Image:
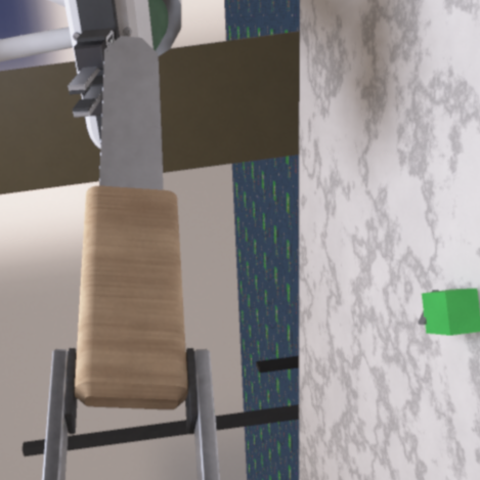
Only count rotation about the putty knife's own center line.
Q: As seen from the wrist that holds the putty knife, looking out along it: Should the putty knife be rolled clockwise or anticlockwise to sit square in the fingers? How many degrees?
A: 5° anticlockwise
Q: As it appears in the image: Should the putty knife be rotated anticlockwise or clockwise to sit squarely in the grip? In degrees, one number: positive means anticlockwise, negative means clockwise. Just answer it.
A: 5
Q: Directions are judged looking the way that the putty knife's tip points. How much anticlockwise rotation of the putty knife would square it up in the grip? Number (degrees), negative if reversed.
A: 5
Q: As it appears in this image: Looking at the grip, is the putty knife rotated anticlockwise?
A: no
